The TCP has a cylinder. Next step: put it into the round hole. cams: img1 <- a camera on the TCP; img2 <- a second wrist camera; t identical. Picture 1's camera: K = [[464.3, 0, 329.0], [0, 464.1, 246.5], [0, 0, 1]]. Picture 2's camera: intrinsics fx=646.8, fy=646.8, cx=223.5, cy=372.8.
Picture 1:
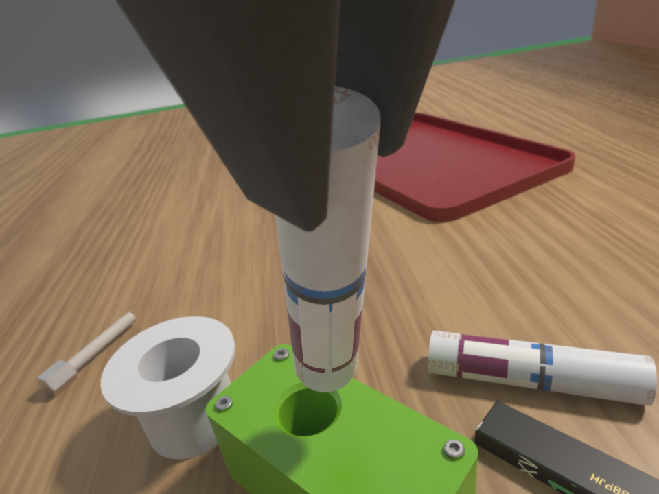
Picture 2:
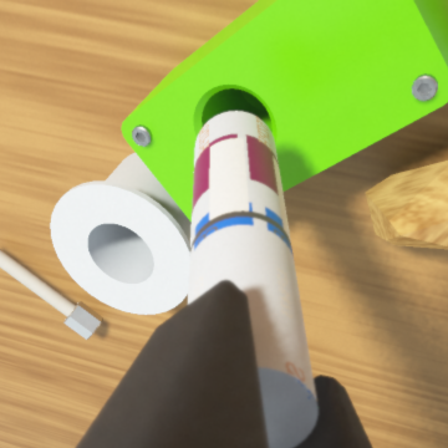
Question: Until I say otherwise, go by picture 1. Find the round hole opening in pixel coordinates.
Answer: x=307, y=407
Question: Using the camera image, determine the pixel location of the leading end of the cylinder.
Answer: x=325, y=361
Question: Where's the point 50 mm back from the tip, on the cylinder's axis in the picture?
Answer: x=323, y=232
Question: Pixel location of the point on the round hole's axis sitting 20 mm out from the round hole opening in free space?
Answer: x=296, y=358
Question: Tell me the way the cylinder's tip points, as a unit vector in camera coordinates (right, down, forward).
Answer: [0.00, 0.66, 0.75]
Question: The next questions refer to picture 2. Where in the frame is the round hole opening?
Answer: x=234, y=128
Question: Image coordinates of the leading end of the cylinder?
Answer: x=235, y=151
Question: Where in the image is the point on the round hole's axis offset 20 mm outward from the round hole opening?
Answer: x=206, y=169
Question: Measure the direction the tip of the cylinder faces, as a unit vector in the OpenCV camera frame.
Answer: [-0.01, -0.69, 0.73]
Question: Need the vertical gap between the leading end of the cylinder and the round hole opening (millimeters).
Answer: 24 mm
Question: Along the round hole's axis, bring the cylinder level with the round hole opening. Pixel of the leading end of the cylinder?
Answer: x=267, y=102
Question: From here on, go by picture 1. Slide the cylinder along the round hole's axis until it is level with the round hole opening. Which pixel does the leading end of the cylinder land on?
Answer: x=336, y=422
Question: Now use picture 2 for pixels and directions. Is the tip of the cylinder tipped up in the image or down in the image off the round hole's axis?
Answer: Down
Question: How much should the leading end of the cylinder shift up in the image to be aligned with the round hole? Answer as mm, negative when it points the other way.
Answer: -8
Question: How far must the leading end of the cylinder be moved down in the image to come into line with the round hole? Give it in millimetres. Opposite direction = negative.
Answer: 8
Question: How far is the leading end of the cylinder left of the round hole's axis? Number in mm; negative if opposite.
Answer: -8
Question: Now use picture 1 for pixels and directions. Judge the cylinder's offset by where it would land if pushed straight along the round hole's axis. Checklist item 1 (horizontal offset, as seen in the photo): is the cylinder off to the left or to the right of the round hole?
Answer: Right
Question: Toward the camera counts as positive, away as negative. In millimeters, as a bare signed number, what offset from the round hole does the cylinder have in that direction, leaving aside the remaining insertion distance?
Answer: 8
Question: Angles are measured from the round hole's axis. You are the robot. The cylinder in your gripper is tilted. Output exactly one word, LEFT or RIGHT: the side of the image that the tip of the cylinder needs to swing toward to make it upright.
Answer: RIGHT
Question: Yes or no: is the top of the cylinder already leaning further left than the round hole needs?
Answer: no
